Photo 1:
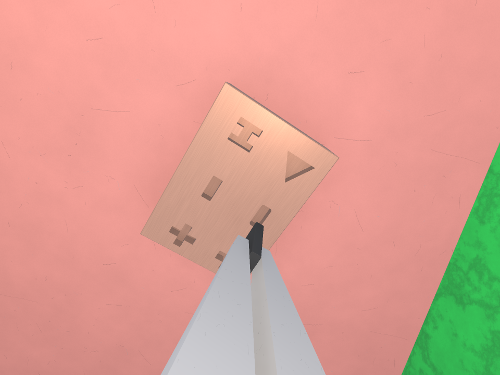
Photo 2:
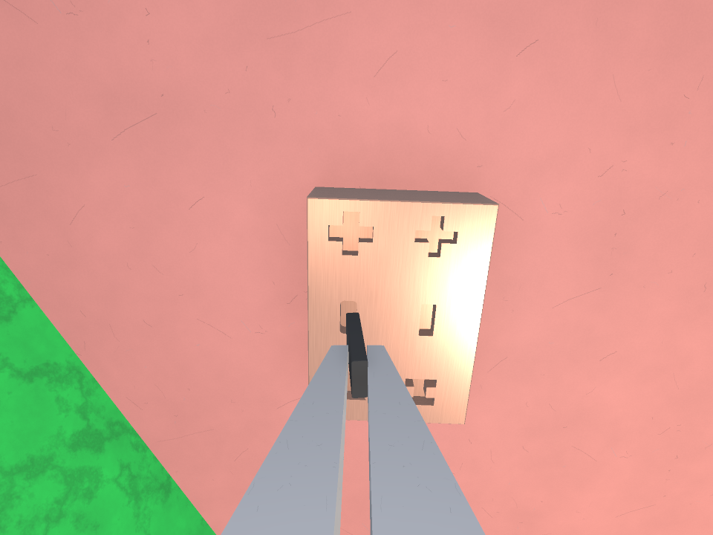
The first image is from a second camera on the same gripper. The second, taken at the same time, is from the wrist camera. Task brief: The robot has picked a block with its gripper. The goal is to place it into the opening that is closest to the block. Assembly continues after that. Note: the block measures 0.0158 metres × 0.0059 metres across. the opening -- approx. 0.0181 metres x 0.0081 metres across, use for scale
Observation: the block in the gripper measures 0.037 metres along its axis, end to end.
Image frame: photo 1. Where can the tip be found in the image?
[254, 233]
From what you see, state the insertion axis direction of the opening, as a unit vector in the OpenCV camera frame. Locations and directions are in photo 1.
[0.01, -0.33, 0.94]
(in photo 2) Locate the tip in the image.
[352, 328]
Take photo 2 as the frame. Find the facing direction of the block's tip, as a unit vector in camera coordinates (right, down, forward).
[-0.08, -0.34, 0.94]
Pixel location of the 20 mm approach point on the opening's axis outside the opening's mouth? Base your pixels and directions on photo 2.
[346, 337]
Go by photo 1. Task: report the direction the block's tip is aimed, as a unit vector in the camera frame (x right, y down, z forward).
[0.08, -0.28, 0.96]
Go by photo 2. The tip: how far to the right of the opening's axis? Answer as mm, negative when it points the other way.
2
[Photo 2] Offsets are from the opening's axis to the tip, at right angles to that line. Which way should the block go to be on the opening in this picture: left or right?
left
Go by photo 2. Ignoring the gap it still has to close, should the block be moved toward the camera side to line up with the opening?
No
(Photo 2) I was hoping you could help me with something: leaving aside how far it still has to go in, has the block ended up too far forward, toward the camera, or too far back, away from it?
forward
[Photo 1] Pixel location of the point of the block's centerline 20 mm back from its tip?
[251, 249]
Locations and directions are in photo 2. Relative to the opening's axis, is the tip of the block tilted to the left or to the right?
Left
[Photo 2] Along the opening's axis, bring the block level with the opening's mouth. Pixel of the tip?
[353, 309]
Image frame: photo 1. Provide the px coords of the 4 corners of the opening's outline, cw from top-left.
[262, 204], [272, 209], [258, 229], [248, 223]
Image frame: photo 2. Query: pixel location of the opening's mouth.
[348, 317]
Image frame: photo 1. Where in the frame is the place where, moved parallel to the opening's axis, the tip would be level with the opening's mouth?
[253, 220]
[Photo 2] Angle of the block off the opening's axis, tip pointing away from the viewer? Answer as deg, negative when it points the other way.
0
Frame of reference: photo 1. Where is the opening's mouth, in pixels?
[260, 216]
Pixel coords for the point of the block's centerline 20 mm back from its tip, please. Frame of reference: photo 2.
[356, 353]
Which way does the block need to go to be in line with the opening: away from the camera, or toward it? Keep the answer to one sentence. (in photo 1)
It needs to go toward the camera.
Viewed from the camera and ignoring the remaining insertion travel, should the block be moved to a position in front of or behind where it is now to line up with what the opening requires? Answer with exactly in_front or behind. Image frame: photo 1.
in_front
